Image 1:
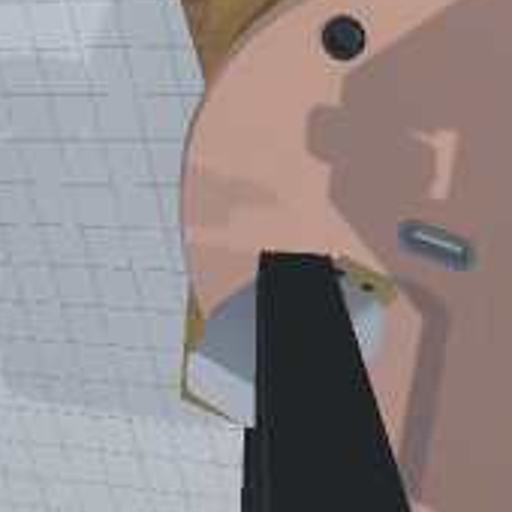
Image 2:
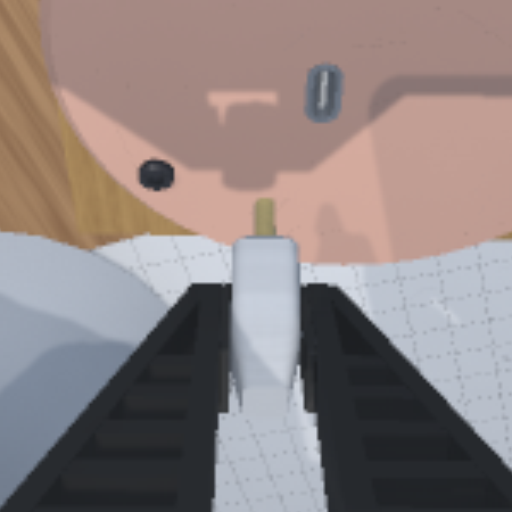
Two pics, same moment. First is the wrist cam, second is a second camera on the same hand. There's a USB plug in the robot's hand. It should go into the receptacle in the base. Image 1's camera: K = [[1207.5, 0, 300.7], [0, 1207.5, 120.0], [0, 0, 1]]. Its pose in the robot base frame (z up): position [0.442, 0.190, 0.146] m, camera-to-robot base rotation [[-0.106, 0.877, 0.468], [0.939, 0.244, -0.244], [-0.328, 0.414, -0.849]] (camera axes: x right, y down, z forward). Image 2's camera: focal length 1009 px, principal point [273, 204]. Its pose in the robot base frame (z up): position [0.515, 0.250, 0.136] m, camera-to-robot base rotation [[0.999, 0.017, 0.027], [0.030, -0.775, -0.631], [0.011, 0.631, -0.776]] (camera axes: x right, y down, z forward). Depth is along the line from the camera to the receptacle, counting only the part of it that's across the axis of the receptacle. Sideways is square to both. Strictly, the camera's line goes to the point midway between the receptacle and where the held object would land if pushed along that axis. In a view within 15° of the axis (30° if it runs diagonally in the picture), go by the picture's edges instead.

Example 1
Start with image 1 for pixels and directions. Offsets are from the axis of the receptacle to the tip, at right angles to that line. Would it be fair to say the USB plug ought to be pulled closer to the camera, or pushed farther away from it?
pushed
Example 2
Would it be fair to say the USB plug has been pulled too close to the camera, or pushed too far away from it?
pulled
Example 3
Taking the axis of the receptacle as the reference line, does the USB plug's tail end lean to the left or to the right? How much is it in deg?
8° left
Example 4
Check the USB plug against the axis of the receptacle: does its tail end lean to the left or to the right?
left
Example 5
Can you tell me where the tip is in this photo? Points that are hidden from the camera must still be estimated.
[368, 276]
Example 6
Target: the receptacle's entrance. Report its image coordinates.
[436, 244]
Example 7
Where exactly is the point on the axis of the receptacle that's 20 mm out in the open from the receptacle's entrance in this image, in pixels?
[372, 325]
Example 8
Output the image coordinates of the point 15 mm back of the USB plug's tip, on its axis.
[286, 339]
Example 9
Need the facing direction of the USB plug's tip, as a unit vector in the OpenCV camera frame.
[0.59, -0.33, 0.74]
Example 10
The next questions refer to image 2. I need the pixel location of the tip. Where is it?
[264, 214]
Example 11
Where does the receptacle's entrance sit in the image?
[323, 94]
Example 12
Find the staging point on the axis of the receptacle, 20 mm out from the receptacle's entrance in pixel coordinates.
[330, 197]
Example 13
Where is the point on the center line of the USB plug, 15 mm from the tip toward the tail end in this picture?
[264, 321]
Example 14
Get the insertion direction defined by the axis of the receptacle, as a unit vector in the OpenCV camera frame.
[-0.01, -0.73, 0.68]
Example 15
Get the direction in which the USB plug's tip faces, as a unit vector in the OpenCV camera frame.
[-0.01, -0.83, 0.56]
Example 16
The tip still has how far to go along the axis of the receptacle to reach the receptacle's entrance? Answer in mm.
22.8 mm
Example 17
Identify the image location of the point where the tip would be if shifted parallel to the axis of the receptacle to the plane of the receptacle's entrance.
[264, 95]
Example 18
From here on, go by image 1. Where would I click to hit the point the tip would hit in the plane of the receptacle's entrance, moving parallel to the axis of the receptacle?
[443, 188]
